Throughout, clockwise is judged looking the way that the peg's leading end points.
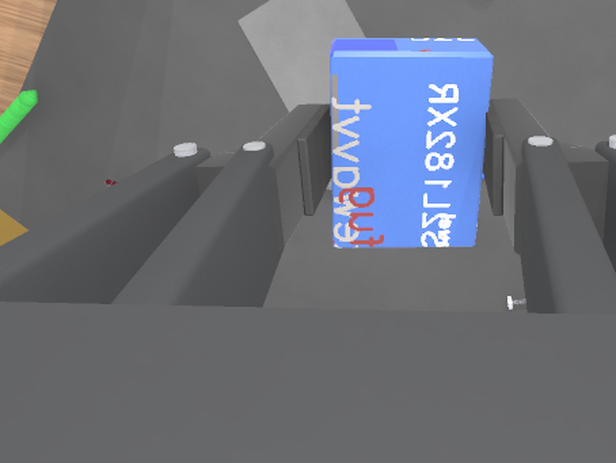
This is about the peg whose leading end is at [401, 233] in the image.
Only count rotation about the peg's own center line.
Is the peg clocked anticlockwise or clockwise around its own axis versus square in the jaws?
Anticlockwise
